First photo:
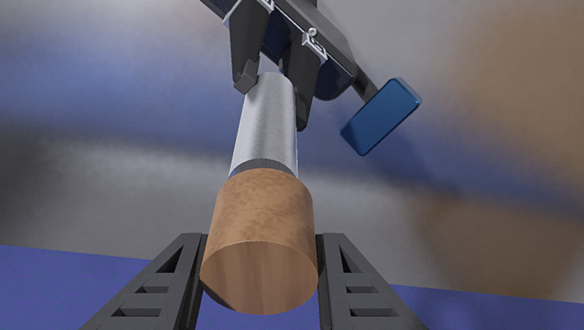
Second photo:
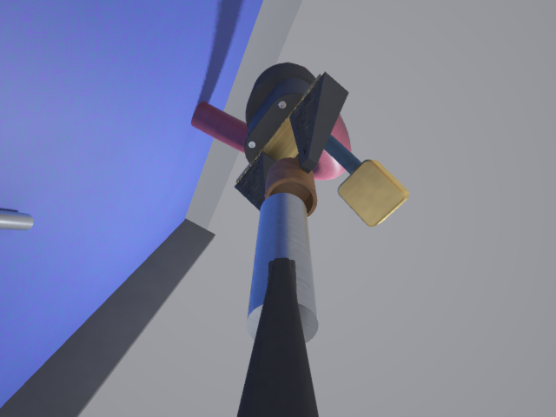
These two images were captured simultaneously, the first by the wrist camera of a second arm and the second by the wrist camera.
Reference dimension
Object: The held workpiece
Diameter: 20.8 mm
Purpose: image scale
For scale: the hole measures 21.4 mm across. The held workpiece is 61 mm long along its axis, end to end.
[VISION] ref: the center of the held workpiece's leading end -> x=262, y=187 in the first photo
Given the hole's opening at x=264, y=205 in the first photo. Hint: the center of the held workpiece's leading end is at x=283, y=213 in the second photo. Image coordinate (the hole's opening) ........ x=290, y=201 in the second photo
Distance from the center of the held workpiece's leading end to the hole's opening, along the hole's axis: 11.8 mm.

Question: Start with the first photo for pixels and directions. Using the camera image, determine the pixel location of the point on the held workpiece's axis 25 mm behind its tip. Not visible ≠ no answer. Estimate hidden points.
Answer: x=266, y=141

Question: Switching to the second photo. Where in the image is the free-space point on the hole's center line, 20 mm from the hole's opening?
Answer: x=291, y=225

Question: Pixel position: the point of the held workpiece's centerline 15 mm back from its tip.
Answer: x=283, y=232

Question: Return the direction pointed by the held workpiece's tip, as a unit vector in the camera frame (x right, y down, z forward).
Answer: [0.00, -0.52, 0.85]

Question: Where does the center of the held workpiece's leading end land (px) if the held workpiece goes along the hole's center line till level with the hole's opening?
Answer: x=283, y=200

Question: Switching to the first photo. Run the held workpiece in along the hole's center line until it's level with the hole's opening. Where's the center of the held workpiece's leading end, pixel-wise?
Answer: x=260, y=214

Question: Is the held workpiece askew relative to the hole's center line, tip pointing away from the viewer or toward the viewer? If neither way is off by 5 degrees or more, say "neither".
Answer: neither

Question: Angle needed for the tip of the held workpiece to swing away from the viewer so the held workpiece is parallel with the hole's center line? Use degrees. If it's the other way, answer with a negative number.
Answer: 0

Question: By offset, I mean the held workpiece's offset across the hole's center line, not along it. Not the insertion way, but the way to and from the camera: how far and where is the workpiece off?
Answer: 3.4 mm too far from the camera

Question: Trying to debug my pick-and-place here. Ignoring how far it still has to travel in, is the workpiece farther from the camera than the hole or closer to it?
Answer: Farther

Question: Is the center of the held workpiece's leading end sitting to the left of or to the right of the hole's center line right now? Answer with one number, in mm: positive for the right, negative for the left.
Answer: -1.0

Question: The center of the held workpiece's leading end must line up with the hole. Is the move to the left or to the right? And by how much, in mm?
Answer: 1.0 mm right
